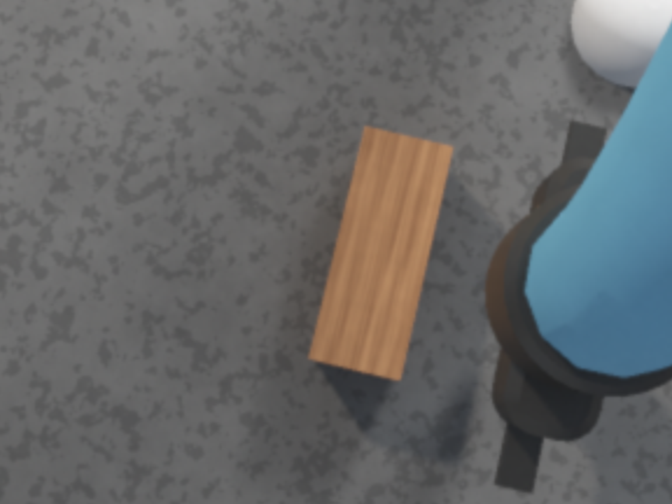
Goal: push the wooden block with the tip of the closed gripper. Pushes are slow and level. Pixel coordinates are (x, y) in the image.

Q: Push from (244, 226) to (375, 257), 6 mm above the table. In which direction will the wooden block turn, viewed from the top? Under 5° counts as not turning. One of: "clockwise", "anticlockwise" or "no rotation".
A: no rotation
